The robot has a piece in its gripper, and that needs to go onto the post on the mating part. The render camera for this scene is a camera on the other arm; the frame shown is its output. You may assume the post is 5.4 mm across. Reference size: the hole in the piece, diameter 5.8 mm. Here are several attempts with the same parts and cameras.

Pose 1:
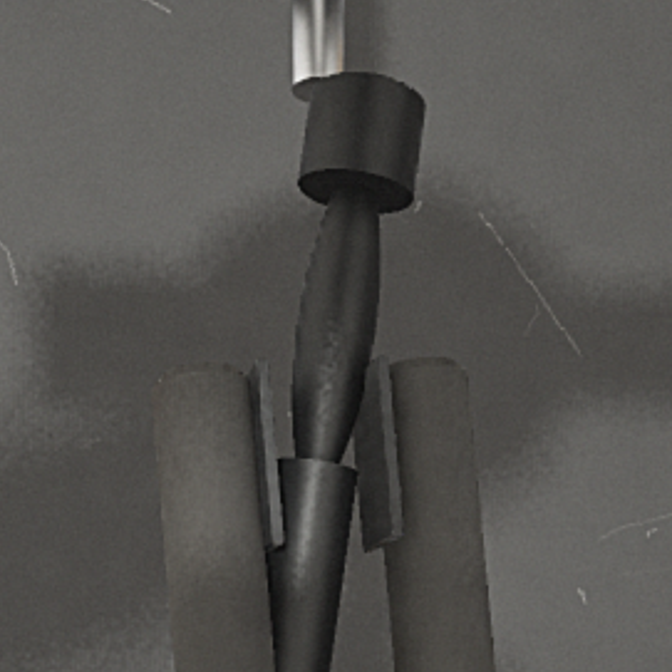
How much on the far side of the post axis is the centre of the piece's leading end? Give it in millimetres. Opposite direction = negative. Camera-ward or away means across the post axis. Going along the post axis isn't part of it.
-0.4
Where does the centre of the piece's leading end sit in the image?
[368, 97]

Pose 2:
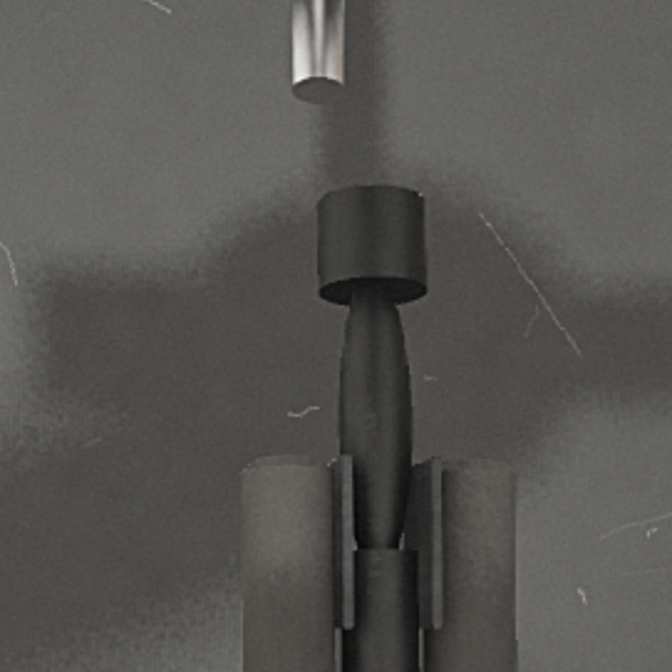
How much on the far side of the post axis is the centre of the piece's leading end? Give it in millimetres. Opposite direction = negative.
9.0
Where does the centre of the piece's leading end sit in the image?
[371, 202]
